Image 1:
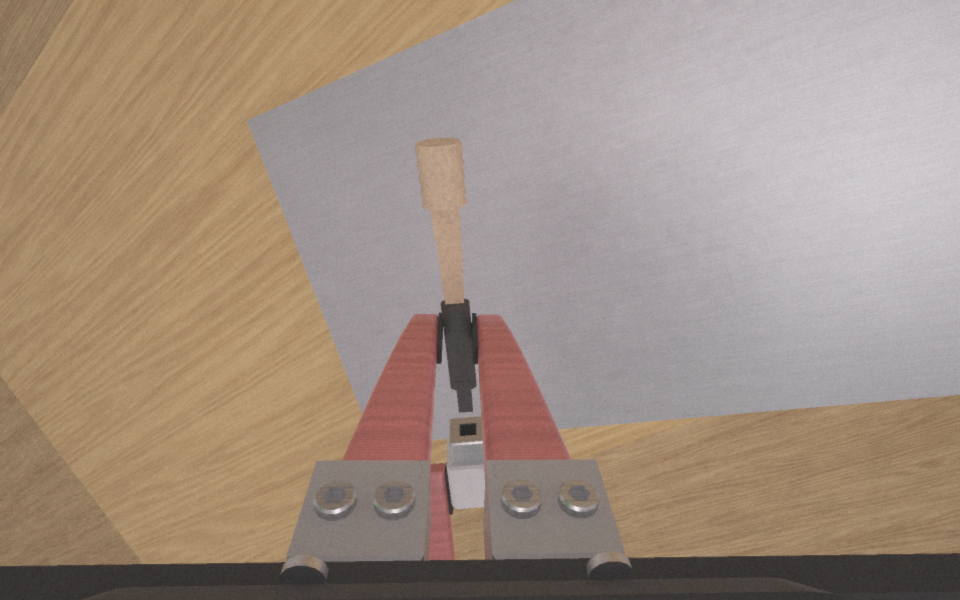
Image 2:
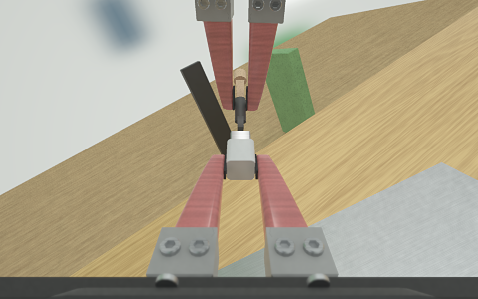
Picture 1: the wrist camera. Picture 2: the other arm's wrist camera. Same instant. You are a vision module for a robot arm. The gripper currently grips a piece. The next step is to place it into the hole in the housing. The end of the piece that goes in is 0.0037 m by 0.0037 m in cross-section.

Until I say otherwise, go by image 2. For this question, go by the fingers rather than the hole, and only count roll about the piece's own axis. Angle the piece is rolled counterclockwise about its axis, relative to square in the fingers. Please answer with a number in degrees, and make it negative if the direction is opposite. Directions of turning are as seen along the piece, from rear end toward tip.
0
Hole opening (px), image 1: (468, 429)
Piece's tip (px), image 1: (465, 407)
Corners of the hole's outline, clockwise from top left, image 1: (460, 424), (475, 423), (475, 434), (460, 435)
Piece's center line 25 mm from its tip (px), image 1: (457, 329)
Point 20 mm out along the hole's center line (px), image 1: (461, 371)
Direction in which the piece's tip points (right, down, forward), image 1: [0.07, 0.86, 0.51]
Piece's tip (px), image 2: (240, 129)
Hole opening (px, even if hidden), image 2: (240, 138)
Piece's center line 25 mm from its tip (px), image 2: (240, 105)
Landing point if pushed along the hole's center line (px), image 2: (240, 138)
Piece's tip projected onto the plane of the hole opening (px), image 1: (468, 429)
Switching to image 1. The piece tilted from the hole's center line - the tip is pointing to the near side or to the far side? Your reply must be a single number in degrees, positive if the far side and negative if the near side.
0
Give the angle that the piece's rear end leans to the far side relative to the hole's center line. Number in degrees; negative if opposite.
0
